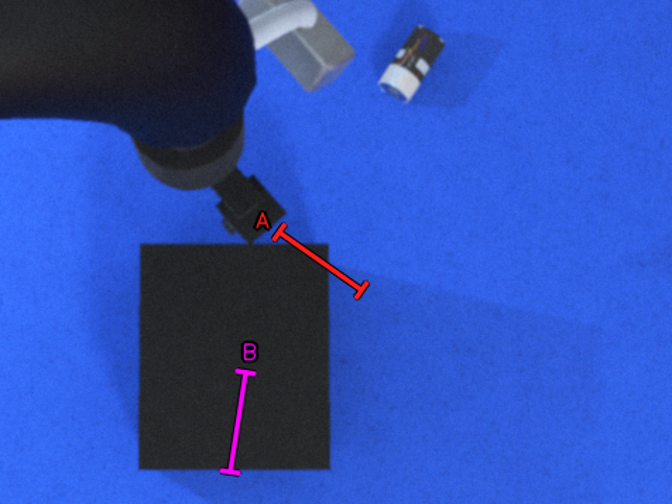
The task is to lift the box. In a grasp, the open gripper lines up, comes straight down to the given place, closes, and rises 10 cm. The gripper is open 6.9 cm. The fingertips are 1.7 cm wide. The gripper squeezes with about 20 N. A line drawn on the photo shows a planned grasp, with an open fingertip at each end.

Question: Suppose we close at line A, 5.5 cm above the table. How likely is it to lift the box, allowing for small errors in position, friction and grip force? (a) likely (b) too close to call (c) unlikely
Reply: c
